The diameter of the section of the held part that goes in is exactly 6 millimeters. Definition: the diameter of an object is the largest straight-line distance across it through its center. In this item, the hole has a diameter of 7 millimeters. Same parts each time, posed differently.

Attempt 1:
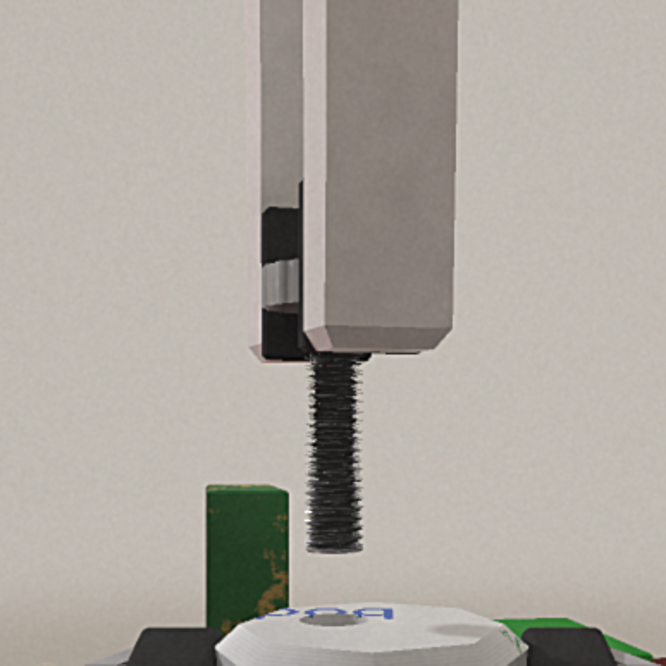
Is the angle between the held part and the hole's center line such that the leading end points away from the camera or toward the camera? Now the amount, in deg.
0°

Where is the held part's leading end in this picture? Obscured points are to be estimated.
(334, 550)

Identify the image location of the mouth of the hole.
(334, 619)

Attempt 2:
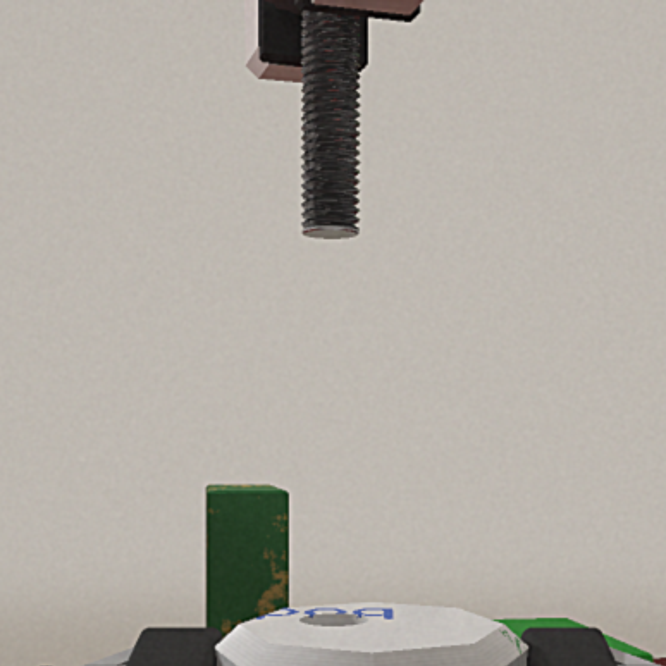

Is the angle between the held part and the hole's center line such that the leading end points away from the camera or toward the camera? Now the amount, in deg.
0°

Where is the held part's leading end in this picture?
(330, 234)

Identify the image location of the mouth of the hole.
(334, 619)
